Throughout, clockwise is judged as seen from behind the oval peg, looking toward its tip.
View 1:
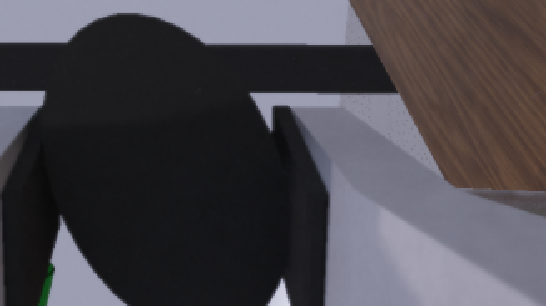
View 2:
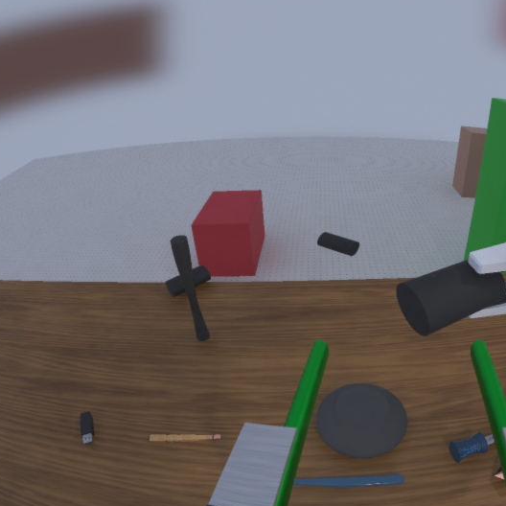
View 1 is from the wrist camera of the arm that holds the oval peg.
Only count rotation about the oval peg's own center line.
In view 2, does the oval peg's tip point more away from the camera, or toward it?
toward

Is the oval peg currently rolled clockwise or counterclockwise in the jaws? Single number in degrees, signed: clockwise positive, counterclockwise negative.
-24.7

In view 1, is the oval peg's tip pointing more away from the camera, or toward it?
away
